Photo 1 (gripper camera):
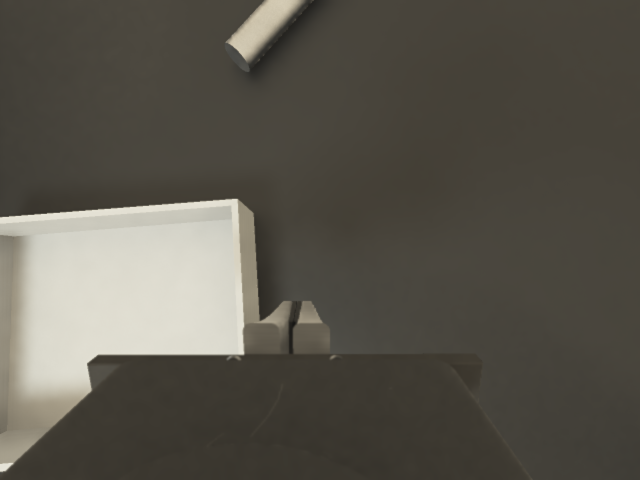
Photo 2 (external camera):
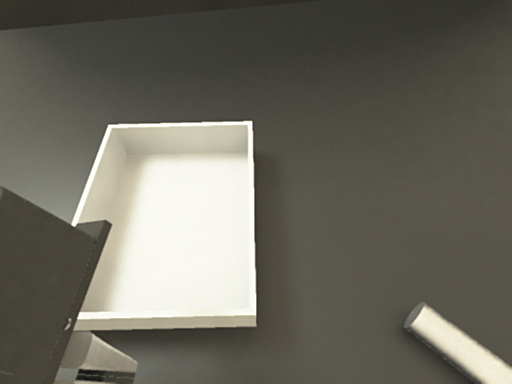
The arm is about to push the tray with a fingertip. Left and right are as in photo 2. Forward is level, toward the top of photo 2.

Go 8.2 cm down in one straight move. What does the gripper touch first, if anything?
The table
